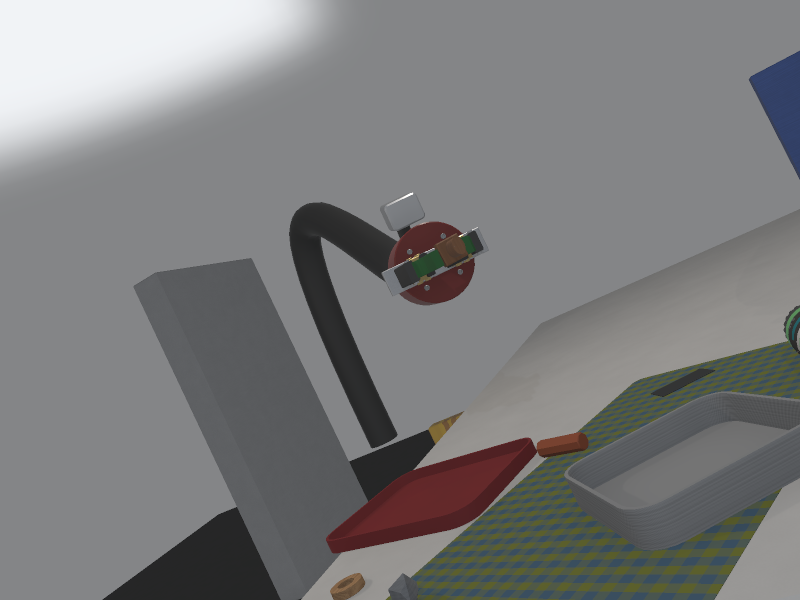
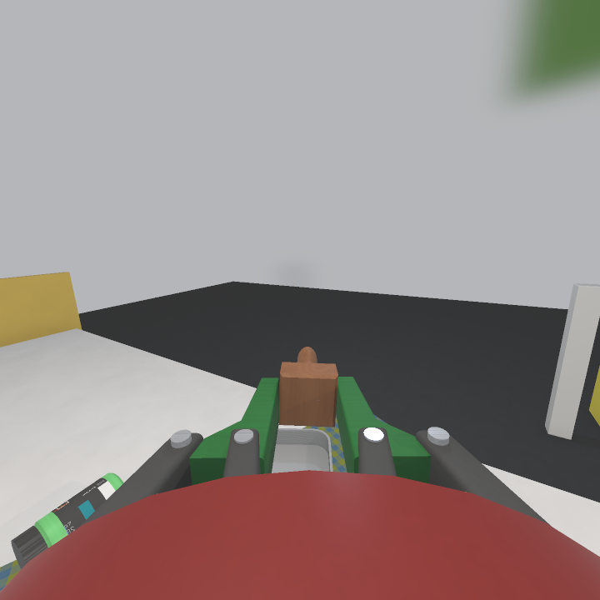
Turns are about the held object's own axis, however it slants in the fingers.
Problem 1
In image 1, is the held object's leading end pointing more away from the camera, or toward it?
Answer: toward
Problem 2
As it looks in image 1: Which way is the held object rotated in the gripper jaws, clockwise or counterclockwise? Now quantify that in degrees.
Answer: counterclockwise, 3.2 deg
